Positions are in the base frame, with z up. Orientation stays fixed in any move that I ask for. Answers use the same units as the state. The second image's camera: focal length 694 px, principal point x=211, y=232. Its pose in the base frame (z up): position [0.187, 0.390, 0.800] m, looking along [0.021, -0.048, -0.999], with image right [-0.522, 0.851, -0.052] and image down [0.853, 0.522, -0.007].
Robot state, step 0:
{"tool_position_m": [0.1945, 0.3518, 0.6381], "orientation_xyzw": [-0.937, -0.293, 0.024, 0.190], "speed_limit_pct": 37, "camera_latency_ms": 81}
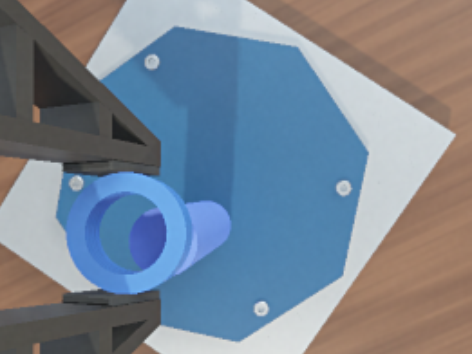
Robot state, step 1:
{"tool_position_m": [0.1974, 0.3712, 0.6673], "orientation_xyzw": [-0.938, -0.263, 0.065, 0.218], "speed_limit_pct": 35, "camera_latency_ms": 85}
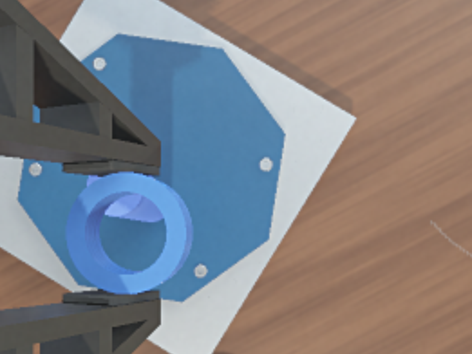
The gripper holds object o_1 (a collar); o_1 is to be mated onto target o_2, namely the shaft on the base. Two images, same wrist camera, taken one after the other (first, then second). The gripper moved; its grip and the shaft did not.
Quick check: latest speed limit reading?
35%
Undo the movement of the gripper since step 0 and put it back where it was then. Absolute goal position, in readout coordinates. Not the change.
[0.1945, 0.3518, 0.6381]
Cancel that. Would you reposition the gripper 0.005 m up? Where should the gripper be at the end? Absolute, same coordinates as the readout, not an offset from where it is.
[0.1974, 0.3712, 0.6723]
